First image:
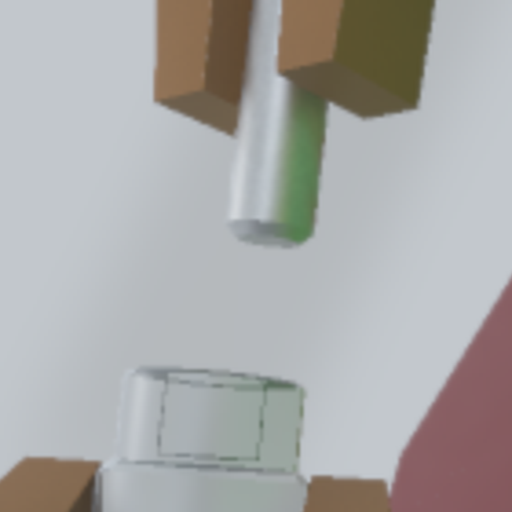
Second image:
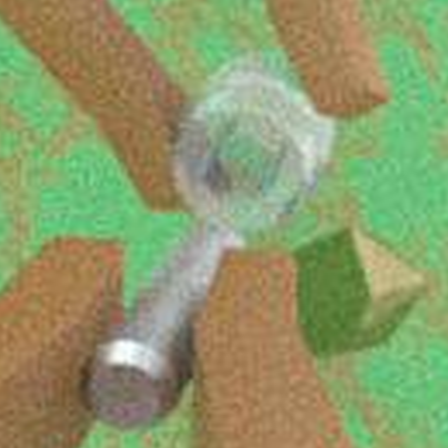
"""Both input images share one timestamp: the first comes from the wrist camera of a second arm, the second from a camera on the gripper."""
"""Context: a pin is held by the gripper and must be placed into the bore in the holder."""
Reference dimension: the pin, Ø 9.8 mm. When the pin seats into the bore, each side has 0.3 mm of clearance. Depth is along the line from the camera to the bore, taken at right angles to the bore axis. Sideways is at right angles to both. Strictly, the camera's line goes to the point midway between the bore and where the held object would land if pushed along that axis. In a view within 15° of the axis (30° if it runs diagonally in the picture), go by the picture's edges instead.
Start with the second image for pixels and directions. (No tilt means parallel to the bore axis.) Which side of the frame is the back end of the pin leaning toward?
Left

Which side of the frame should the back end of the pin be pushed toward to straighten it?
Right

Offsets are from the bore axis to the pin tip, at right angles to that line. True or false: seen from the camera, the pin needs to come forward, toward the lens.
True

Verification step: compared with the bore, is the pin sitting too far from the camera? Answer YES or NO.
YES

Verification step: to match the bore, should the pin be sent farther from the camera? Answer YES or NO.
NO
